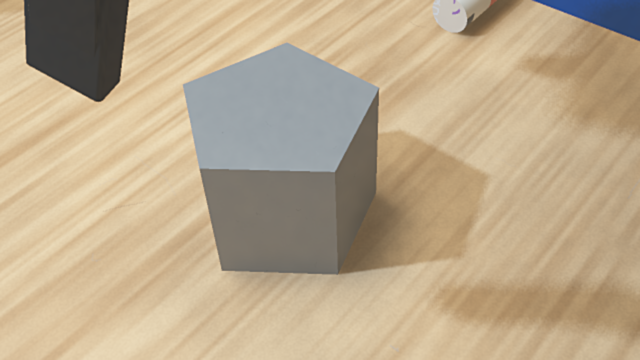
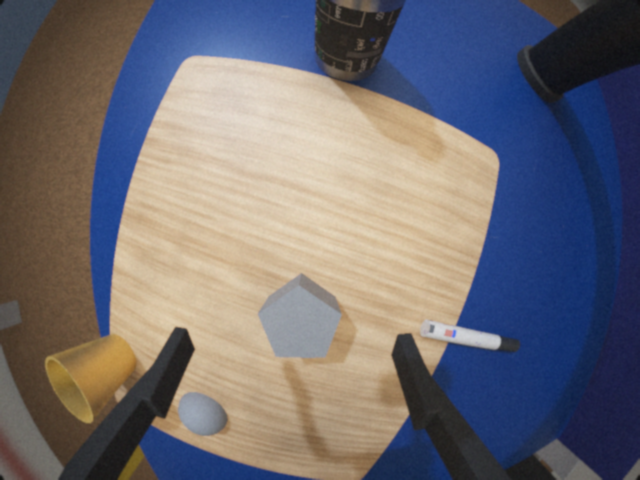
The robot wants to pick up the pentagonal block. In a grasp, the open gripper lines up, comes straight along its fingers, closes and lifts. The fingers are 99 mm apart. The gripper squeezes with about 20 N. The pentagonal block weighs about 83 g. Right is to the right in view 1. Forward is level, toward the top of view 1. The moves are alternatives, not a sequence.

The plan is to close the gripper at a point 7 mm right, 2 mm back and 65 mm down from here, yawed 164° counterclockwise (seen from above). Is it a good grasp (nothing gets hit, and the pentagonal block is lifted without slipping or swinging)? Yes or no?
Yes

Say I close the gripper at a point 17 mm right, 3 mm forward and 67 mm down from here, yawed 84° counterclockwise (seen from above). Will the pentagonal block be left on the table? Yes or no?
No

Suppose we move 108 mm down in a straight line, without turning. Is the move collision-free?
No.

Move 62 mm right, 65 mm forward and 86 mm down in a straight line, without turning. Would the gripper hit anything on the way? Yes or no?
Yes

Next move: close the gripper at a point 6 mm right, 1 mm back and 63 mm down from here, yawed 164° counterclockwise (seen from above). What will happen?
It's held firmly, and lifts cleanly.
